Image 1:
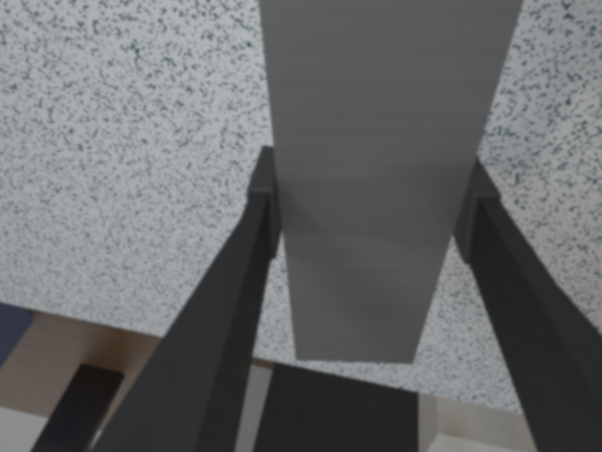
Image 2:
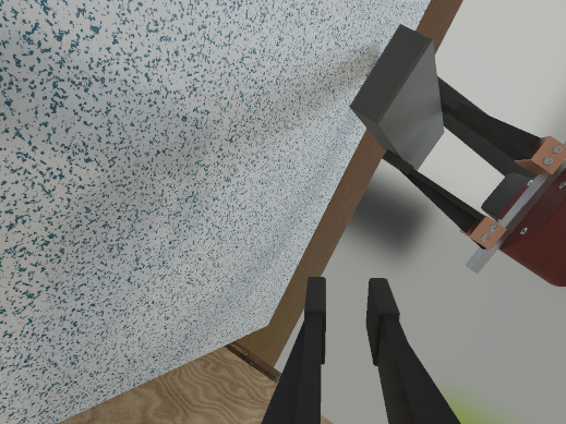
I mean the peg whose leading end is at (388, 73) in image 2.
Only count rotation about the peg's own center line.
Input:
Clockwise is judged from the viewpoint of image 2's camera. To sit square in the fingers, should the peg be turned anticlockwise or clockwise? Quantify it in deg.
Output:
0°

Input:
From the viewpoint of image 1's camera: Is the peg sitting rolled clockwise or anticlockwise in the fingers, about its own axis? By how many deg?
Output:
0°
